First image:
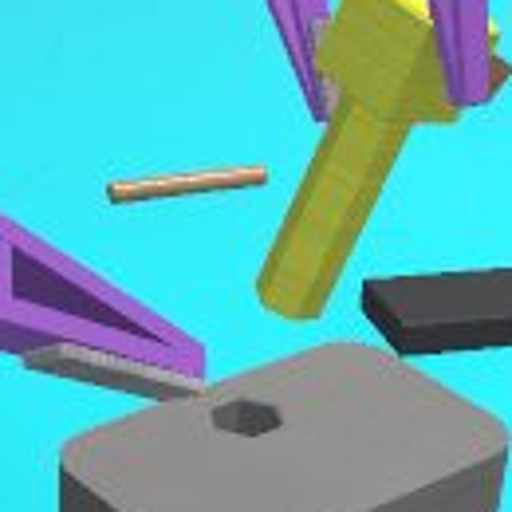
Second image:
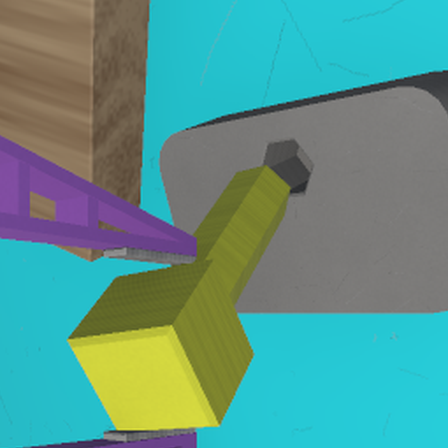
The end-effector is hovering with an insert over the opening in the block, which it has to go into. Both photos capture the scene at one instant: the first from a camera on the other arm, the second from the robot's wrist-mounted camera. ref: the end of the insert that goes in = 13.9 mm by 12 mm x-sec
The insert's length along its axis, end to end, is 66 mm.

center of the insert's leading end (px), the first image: (285, 303)
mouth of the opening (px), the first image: (245, 415)
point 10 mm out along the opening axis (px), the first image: (248, 370)
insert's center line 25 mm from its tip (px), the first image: (337, 193)
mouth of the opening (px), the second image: (284, 168)
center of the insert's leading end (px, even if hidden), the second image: (261, 192)
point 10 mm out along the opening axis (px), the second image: (262, 179)
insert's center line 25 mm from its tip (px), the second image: (224, 251)
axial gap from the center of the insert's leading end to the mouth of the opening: 22 mm
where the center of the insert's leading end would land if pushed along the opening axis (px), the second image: (313, 166)
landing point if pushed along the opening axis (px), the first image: (278, 404)
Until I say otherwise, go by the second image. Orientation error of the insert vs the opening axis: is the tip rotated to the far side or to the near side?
far side
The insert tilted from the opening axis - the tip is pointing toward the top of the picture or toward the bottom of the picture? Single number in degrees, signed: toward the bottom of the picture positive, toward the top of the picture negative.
-16
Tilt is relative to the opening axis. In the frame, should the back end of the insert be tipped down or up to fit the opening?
up
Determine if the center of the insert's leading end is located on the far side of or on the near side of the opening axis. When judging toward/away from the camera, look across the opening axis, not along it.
near side
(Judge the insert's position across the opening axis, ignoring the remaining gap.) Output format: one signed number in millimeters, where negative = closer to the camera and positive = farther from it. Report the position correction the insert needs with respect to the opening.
7
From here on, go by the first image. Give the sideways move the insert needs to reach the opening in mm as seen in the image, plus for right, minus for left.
-6 mm
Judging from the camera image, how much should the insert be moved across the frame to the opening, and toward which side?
6 mm toward the left
